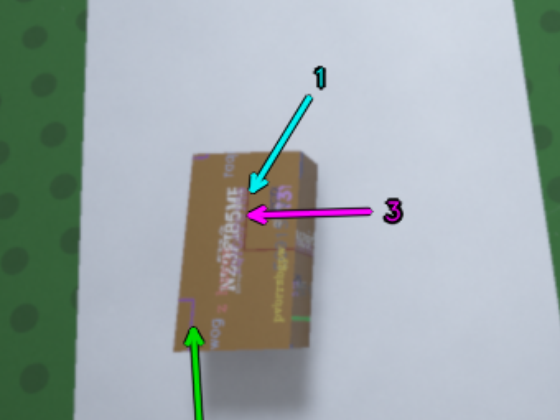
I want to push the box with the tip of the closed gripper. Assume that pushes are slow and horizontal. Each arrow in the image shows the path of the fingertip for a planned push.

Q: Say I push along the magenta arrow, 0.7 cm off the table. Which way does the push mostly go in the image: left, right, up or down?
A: left

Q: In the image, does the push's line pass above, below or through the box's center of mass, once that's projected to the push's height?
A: Above it

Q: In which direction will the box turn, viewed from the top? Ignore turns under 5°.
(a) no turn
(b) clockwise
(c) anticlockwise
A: c
